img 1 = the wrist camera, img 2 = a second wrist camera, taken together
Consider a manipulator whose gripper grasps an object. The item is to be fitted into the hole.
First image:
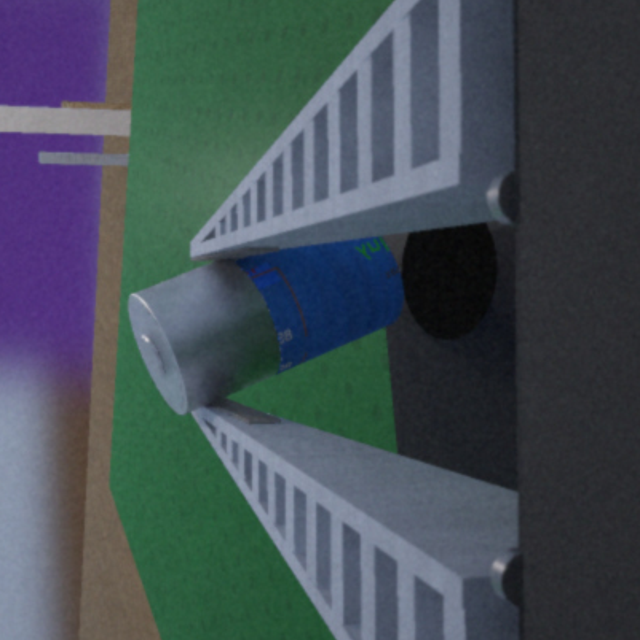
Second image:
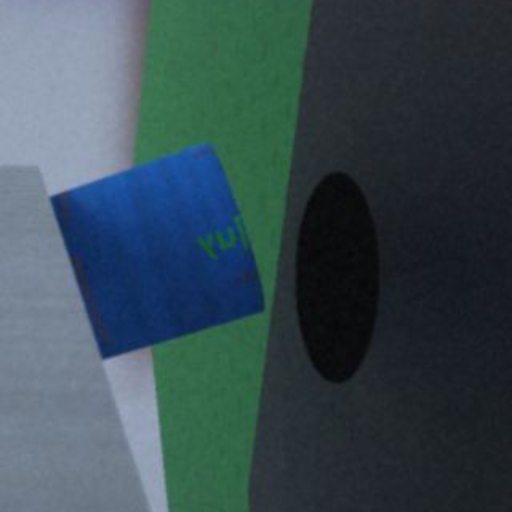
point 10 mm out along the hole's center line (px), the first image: (407, 269)
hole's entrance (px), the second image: (330, 277)
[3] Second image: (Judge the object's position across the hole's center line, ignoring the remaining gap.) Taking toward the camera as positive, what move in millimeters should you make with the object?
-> 14.5 mm
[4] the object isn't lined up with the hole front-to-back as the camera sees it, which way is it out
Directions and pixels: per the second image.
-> back, away from the camera
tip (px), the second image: (236, 226)
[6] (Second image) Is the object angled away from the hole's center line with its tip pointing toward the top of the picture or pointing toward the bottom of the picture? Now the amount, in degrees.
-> up, 19°
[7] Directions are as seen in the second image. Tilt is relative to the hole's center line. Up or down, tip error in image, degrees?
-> Up 19°
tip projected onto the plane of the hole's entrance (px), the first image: (402, 269)
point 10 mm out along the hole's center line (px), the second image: (270, 276)
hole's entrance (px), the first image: (444, 269)
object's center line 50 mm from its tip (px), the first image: (193, 338)
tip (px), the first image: (360, 269)
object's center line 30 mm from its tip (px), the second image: (83, 275)
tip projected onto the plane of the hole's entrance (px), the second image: (300, 227)
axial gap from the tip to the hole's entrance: 12.0 mm
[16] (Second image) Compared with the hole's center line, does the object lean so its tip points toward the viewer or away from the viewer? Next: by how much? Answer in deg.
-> toward, 10°
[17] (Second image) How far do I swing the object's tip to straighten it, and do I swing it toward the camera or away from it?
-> 10°, away from the camera
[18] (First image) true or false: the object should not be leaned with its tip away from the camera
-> true
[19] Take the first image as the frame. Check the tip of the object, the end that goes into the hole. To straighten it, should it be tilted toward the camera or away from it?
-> Toward the camera
